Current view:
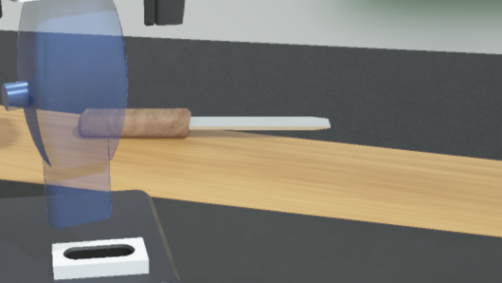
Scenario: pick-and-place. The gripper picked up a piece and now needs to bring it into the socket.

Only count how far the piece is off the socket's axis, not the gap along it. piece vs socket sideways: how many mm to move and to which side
4.8 mm, right

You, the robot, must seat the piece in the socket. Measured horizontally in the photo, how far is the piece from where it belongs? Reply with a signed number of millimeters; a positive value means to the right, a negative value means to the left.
-4.8 mm

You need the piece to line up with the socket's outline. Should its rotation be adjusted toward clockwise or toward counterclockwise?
It should be adjusted toward clockwise.

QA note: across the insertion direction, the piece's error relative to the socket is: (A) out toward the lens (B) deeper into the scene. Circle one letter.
A

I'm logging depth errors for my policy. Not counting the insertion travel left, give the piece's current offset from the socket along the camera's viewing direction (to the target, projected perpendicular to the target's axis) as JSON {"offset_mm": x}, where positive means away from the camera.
{"offset_mm": -2.8}

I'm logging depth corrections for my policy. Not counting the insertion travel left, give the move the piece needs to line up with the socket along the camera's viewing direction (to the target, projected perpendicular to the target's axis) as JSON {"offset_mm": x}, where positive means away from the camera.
{"offset_mm": 2.8}
